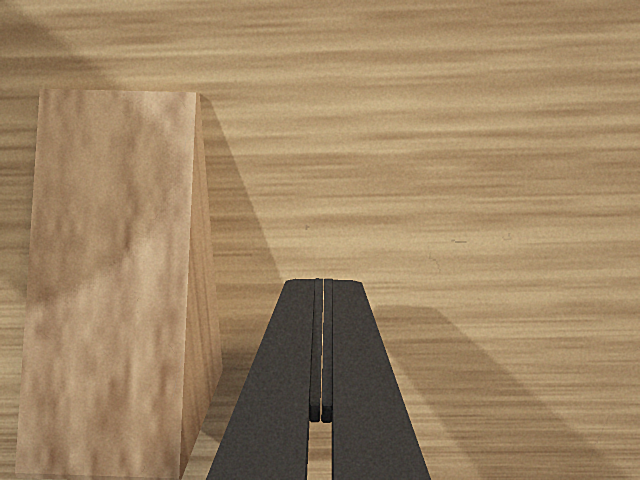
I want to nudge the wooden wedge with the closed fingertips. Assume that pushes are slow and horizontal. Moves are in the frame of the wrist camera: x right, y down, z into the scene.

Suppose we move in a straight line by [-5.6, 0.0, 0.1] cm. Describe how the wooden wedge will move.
It slides, and turns counterclockwise by about 15° (seen from above).
